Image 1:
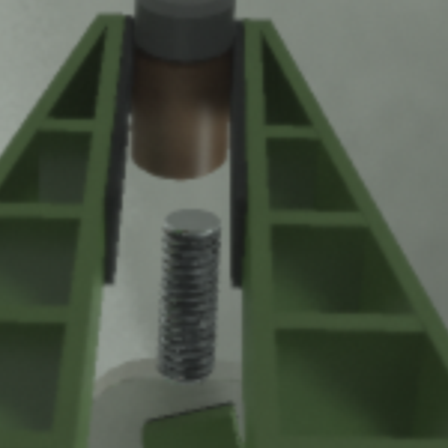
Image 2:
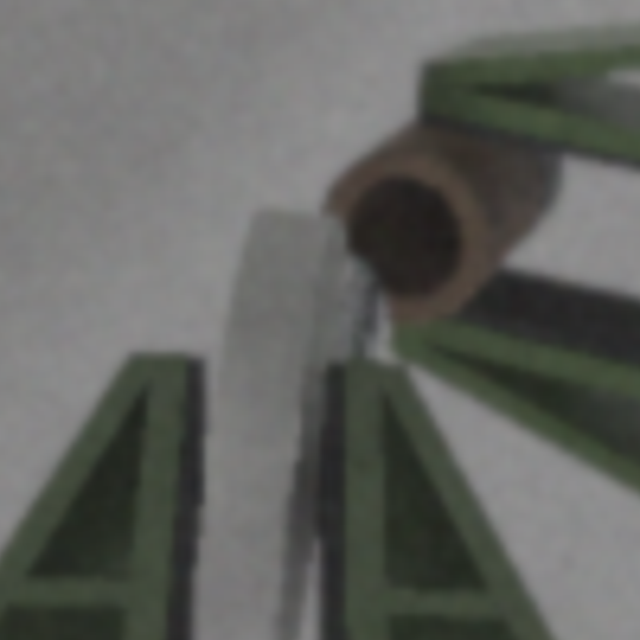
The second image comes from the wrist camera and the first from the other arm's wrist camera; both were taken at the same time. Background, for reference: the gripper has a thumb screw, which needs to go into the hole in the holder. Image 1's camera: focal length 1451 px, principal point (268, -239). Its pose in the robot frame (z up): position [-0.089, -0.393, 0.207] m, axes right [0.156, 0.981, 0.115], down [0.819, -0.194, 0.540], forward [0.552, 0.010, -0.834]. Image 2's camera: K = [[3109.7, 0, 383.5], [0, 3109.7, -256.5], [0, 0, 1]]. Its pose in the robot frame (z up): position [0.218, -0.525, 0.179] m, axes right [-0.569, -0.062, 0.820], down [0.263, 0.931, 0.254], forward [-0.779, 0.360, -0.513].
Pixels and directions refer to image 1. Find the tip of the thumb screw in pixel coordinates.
(192, 219)
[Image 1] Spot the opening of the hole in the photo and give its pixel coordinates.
(178, 154)
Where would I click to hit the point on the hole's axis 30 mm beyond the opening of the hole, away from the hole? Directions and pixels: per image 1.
(170, 348)
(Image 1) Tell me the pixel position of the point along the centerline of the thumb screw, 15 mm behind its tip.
(187, 327)
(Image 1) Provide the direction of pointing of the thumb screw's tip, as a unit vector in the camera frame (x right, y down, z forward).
[0.05, -0.99, -0.09]
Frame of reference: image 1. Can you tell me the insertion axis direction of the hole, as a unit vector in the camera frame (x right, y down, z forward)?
[0.06, -0.96, -0.28]
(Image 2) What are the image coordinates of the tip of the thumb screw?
(331, 304)
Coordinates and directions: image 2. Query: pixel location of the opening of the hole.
(401, 237)
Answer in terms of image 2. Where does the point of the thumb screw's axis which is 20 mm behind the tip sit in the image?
(293, 400)
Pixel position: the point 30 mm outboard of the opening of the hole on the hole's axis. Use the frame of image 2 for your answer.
(262, 356)
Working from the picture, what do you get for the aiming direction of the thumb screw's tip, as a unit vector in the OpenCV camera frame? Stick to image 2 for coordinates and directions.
[0.10, -0.12, 0.99]
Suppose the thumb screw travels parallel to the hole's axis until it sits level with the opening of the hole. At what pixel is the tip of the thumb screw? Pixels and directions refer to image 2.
(377, 264)
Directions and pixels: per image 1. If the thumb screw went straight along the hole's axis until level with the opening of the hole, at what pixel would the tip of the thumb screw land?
(196, 148)
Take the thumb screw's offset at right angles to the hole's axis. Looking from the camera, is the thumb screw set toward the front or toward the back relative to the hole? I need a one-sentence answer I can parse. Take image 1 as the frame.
It is set toward the back.
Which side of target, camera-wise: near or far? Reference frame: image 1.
Far.
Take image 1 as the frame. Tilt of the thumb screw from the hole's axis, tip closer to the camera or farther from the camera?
Farther
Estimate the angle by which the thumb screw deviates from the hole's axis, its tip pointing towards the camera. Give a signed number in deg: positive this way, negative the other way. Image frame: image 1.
-11.3
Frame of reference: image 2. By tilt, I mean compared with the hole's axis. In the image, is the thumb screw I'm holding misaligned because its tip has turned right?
No
